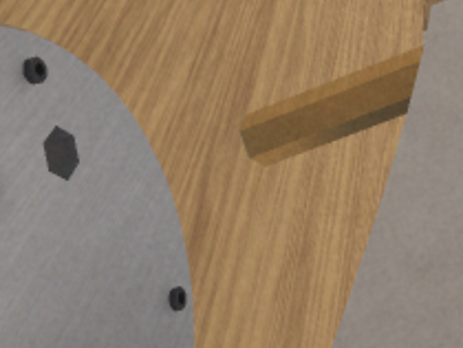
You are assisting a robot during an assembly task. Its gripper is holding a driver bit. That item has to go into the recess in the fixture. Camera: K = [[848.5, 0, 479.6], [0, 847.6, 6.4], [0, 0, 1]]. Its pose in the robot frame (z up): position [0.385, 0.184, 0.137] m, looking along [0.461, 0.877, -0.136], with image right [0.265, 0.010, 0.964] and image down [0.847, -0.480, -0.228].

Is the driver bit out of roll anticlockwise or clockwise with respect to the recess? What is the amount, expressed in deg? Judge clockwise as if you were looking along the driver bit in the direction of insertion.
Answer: 0°
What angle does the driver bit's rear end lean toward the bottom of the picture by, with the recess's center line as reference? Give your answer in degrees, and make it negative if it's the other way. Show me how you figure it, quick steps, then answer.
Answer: Tip at [253, 141]
20 mm back along its center line: [361, 100]
If it were straight, that would be at [368, 116]
The difference has a component of 17.2 px toward the top of the picture
At about 6.27 px/mm, that's 17.2 / 6.27 = 2.7 mm
Its rear end leans asin(2.7 / 20) = 8° that way, so its tip points toward the bottom of the picture
So: -8
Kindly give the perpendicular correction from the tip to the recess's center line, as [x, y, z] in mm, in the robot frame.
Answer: [-3.7, 3.7, 0.0]
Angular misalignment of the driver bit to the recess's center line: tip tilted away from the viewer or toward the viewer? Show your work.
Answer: If it were straight, the driver bit would be seen about 66° from end-on
It's seen about 62° from end-on
Its rear end leans 66 - 62 = 4° toward the viewer, so its tip points away from the viewer
So: away
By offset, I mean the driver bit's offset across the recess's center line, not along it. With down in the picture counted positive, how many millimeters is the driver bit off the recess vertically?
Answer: 5.1 mm
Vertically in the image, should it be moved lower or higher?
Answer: Higher
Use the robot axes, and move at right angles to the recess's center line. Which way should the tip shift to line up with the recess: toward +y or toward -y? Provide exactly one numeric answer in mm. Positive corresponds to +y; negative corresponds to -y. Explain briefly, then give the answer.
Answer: Move toward the bottom of the picture ≈ -5.1 mm, along [0.85, -0.53, 0.00]
Move away from the viewer ≈ 1.1 mm, along [0.53, 0.85, 0.00]
y: -5.1 × -0.53 + 1.1 × 0.85 = 3.6 mm
So: 3.6
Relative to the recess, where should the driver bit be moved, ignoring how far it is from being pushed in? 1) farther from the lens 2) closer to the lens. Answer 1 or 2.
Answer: 1
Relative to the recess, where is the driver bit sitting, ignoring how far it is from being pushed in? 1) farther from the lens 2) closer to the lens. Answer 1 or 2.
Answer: 2
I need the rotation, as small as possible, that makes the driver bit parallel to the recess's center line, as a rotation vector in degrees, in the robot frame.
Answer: [1, 9, 0]
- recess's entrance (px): [61, 153]
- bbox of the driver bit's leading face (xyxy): [239, 120, 265, 163]
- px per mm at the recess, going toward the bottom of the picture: 5.9
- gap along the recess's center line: 34.7 mm
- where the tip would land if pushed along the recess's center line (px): [62, 183]
